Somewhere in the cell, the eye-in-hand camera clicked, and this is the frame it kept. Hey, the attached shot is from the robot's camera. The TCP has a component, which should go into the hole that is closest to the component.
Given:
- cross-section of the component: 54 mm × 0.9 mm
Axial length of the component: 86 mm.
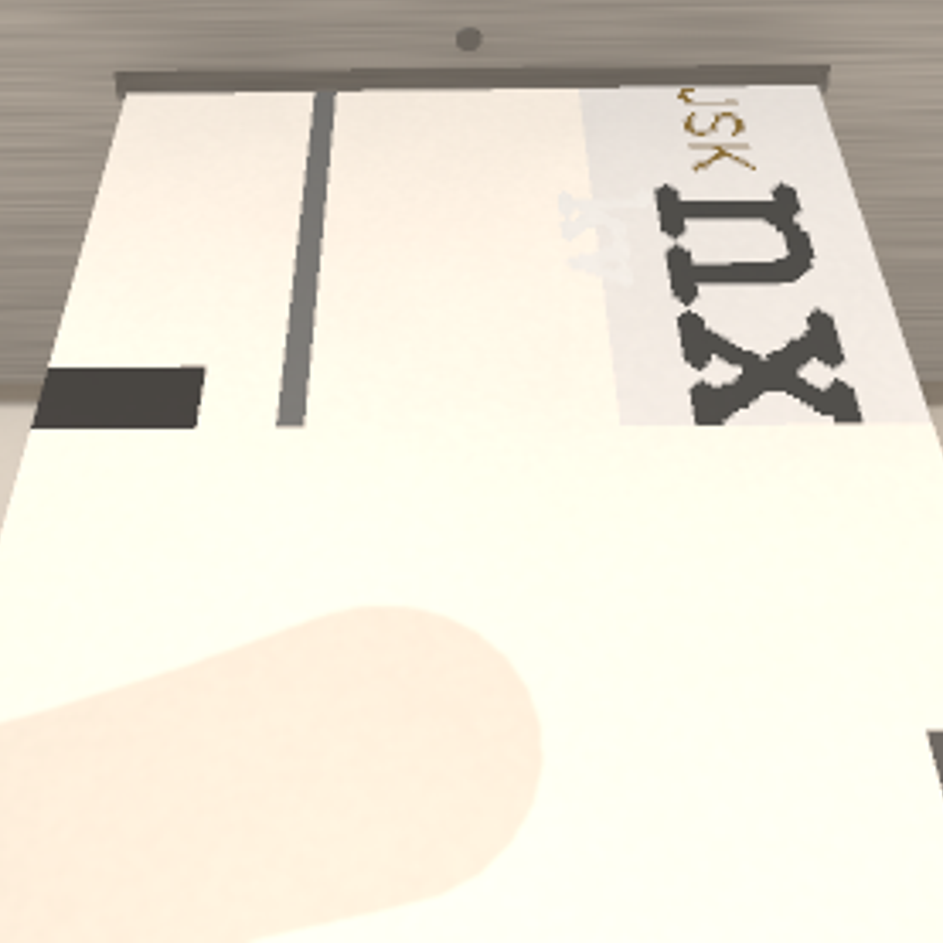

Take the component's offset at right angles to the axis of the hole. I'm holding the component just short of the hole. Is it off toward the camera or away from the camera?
It's off away from the camera.
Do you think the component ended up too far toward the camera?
No
